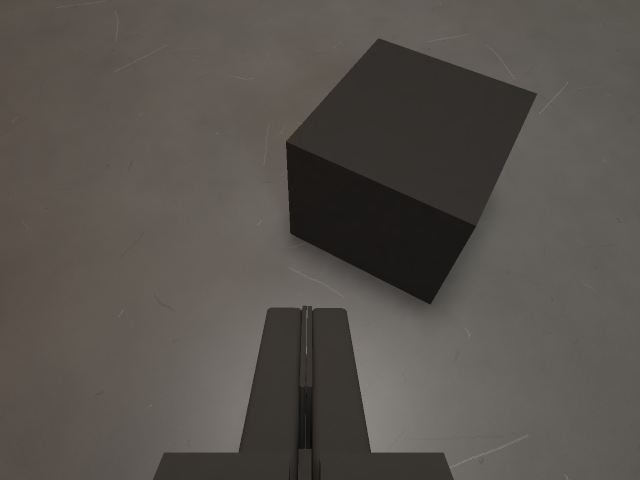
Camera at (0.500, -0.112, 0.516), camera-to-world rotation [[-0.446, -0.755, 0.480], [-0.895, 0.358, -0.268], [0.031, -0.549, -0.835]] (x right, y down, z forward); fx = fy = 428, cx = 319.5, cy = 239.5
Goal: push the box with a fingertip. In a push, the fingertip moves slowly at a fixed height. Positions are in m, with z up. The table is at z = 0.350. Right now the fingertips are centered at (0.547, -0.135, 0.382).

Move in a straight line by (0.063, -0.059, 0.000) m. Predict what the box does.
It slides, and turns clockwise by about 15° (seen from above).

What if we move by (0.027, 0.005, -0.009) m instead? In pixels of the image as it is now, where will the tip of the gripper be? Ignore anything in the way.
(262, 284)

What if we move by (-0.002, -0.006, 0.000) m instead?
(324, 328)
